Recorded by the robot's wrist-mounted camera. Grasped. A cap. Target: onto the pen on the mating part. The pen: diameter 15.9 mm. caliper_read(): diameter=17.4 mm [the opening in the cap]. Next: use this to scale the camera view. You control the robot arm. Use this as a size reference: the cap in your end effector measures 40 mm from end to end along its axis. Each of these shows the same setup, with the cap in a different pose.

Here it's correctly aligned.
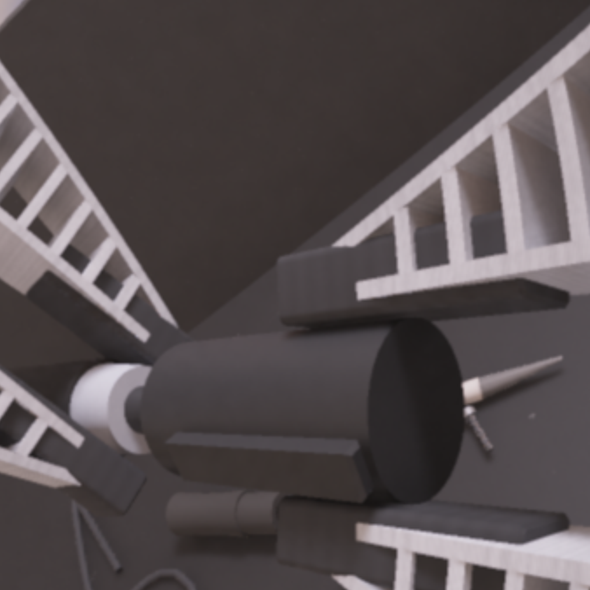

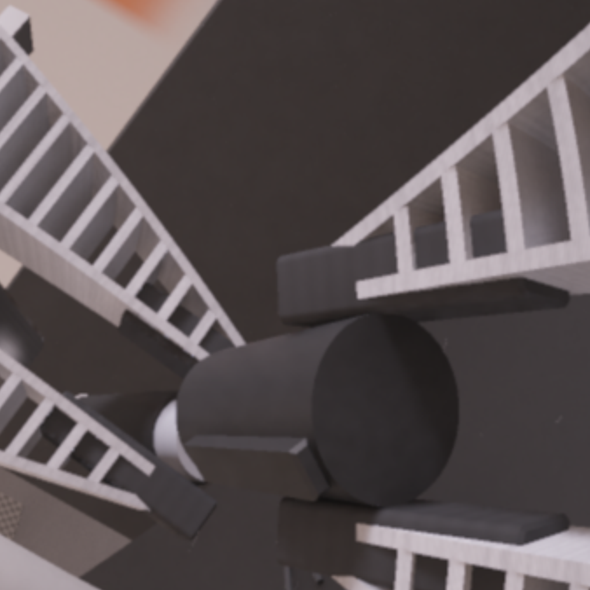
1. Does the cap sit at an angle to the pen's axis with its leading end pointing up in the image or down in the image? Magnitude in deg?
down, 1°
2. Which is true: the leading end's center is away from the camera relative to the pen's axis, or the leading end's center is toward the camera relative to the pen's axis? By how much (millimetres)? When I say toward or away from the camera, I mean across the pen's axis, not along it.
toward, 2.5 mm
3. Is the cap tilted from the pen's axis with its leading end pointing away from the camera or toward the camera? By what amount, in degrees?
toward, 1°
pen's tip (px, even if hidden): [230, 441]

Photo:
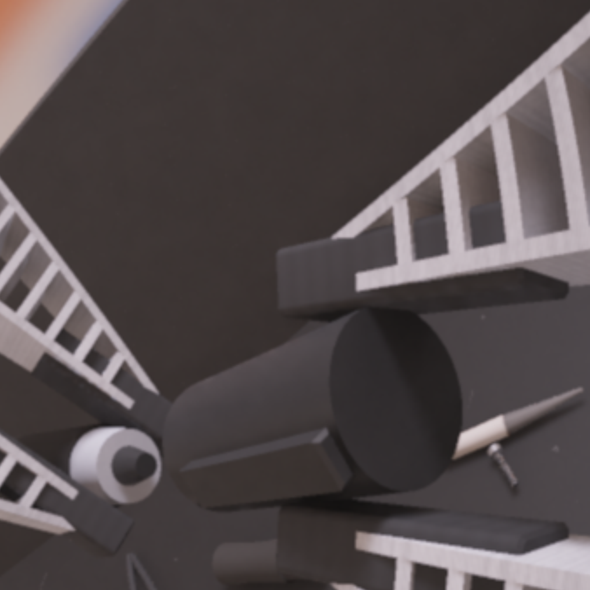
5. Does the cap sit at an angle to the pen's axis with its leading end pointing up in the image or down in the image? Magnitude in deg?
down, 5°
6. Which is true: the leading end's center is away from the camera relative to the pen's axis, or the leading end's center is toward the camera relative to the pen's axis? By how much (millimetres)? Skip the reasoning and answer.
toward, 3.0 mm
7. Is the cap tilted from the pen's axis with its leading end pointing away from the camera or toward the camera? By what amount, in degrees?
away, 6°
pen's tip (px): [146, 465]

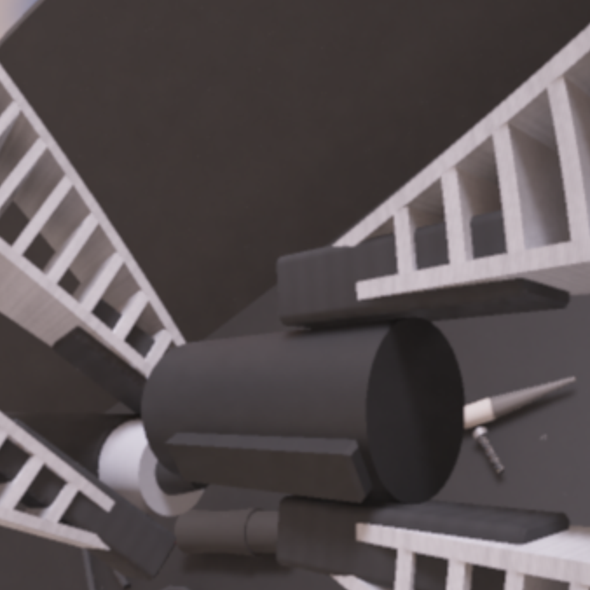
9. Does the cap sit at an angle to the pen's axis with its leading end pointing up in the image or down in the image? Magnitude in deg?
0°
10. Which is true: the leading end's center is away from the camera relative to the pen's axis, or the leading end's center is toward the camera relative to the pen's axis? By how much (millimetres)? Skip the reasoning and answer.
toward, 2.7 mm
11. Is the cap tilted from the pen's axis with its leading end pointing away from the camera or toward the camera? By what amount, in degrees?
away, 1°
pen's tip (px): [201, 474]

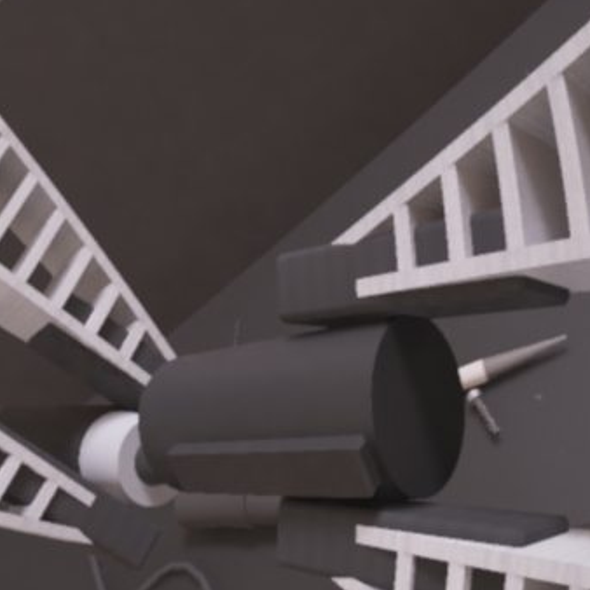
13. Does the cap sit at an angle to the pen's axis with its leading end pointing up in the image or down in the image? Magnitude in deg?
down, 4°
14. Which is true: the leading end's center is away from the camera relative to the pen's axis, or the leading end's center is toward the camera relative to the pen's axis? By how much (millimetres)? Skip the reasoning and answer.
toward, 0.9 mm
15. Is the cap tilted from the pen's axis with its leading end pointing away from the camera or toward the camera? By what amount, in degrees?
toward, 1°
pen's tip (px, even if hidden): [180, 464]

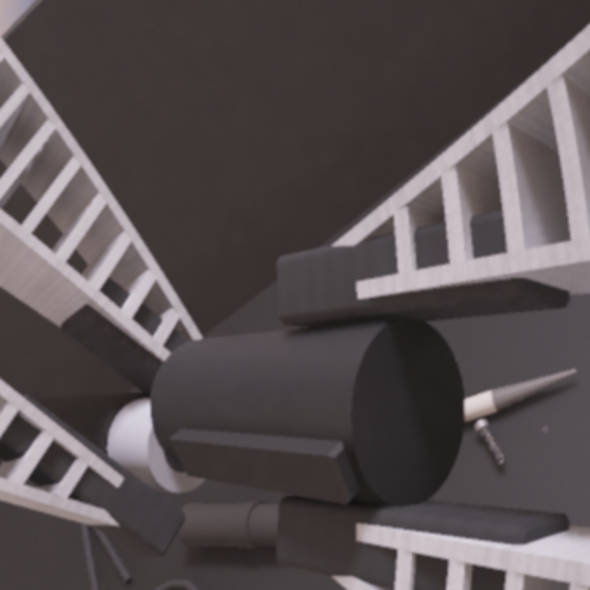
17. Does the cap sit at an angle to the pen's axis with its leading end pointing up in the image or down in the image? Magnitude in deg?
up, 1°
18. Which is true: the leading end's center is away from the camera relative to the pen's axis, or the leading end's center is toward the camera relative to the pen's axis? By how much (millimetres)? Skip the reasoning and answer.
toward, 2.1 mm
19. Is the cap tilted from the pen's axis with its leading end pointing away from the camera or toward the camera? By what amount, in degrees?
away, 5°
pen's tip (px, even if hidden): [209, 450]

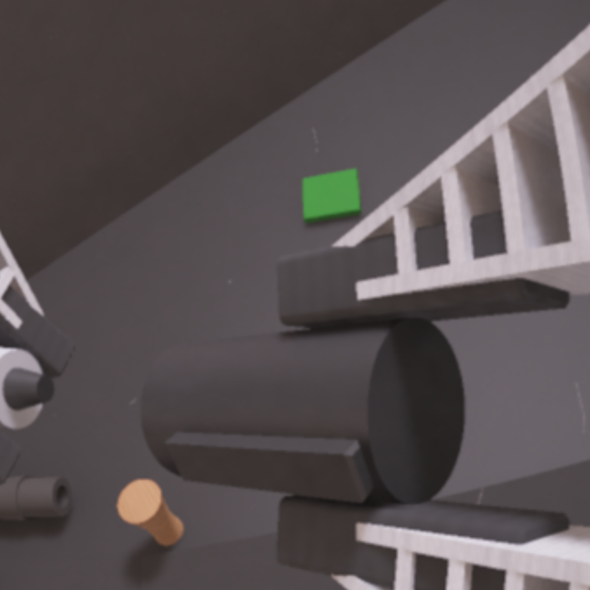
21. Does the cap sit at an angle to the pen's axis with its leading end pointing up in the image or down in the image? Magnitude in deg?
down, 1°
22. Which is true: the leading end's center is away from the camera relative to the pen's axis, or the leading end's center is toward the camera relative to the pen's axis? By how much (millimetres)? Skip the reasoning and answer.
toward, 0.1 mm
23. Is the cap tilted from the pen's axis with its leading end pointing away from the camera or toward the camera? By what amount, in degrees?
away, 20°
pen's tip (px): [45, 388]

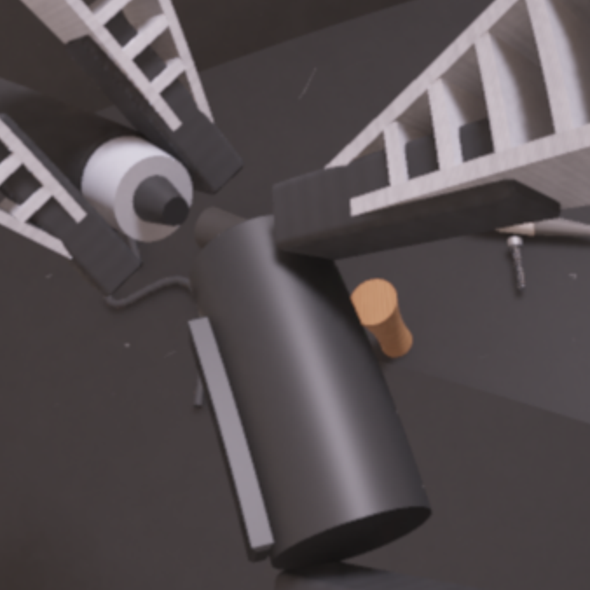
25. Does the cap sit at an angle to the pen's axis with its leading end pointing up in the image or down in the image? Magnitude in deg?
up, 30°
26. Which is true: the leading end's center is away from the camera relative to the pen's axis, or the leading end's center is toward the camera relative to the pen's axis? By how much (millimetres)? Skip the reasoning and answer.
away, 5.0 mm
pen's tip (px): [176, 211]
